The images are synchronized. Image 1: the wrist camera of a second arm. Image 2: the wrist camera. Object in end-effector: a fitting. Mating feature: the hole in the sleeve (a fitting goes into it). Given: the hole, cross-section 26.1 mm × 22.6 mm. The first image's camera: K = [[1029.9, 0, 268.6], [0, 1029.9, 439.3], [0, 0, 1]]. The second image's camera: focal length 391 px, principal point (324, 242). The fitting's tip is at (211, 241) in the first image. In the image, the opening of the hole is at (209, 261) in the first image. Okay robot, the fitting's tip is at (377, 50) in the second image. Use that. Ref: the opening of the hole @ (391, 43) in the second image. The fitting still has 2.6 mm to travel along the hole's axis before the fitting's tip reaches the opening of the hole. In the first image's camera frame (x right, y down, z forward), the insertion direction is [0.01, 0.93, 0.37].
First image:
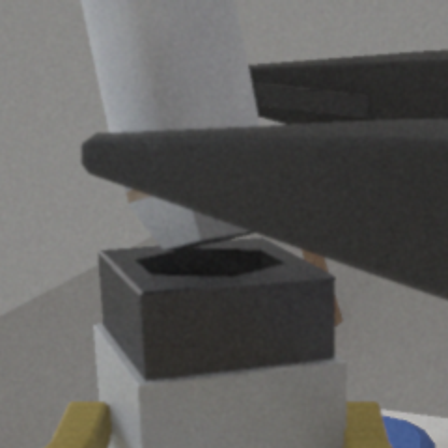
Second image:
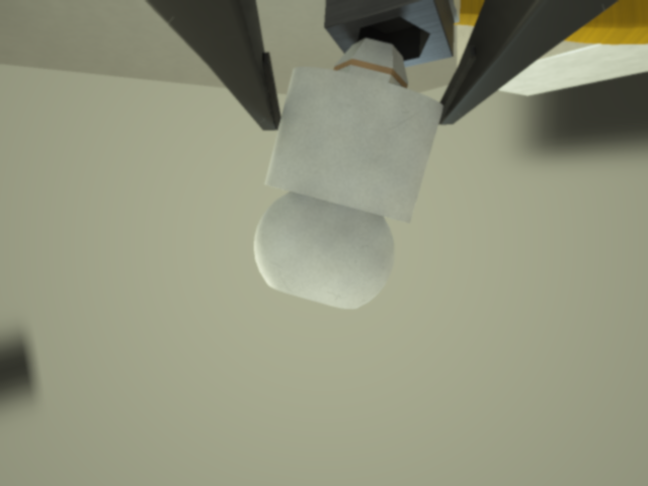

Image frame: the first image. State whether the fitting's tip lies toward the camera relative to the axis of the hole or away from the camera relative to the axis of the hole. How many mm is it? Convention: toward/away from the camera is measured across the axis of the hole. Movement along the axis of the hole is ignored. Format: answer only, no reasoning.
4 mm away
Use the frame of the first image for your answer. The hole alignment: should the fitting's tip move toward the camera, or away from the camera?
toward
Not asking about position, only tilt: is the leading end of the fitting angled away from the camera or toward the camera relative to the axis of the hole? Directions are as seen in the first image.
toward
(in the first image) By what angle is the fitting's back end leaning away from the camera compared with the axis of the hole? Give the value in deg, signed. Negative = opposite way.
14
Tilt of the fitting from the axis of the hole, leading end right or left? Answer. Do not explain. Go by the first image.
right
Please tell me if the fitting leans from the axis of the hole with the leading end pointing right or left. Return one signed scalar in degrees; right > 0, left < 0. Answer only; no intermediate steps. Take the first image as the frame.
10
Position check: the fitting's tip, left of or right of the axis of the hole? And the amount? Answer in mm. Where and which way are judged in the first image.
0 mm
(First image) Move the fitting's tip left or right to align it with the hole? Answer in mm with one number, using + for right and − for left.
0
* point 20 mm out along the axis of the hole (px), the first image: (204, 136)
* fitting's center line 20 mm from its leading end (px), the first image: (186, 121)
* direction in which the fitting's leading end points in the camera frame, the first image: [0.20, 0.97, 0.14]
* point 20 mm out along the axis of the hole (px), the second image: (388, 100)
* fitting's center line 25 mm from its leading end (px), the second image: (357, 124)
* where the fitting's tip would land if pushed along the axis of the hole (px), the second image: (377, 43)
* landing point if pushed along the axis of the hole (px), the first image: (211, 256)
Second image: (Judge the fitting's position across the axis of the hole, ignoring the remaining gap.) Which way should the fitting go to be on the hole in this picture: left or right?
right
